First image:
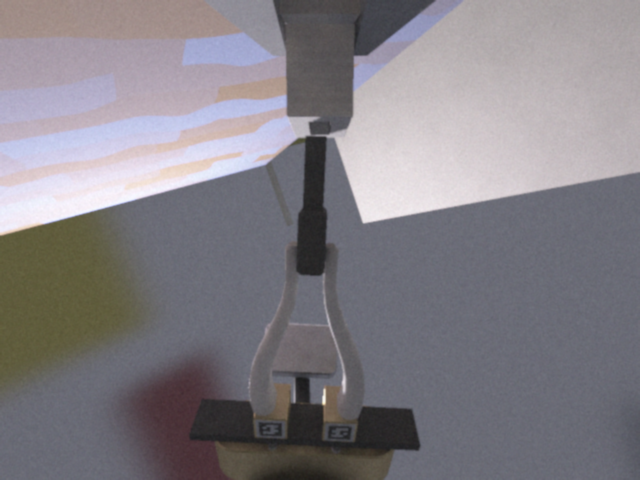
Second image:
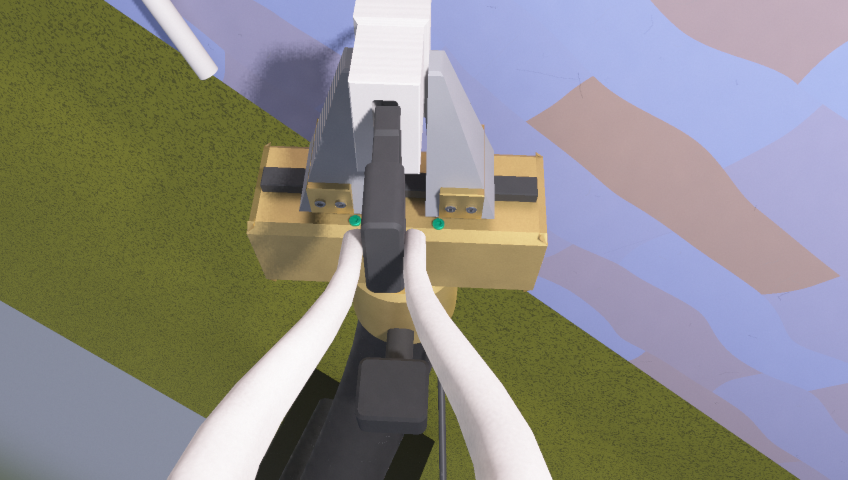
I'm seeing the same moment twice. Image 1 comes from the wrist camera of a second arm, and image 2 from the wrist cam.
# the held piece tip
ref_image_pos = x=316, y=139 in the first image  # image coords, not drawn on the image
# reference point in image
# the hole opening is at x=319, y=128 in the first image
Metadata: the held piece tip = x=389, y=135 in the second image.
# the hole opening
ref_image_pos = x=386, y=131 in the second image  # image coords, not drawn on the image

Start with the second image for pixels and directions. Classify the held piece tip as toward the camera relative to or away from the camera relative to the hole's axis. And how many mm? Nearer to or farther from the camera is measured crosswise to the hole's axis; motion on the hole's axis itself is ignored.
Toward, 2 mm
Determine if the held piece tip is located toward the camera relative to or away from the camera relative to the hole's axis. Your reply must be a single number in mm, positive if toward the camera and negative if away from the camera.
2
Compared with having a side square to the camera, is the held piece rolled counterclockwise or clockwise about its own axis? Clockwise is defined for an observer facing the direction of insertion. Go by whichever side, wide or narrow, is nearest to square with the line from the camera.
Counterclockwise
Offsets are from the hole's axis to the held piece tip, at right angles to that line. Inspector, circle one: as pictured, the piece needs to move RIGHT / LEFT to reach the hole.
Left
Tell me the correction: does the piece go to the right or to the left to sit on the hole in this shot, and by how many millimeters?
To the left, 1 millimeter
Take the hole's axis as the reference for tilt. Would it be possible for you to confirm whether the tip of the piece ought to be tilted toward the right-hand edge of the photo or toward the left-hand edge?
It ought to be tilted toward the right-hand edge.
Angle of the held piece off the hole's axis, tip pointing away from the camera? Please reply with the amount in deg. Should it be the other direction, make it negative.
3
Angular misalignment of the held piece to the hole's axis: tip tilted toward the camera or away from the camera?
Away
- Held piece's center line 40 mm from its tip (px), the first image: x=312, y=246
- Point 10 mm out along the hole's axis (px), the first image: x=319, y=157
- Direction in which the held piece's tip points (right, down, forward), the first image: [0.05, -0.98, -0.18]
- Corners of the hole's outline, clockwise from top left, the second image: x=371, y=99, x=398, y=100, x=399, y=160, x=375, y=159
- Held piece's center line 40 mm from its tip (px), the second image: x=384, y=238
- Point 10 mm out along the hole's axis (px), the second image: x=383, y=155
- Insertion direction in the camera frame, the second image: [0.05, -0.79, 0.61]
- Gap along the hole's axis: 3 mm
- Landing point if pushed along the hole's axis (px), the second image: x=390, y=127
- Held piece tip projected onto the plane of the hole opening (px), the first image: x=316, y=129
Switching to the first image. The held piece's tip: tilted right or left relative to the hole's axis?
Right
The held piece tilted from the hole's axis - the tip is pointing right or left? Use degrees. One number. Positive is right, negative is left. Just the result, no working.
3
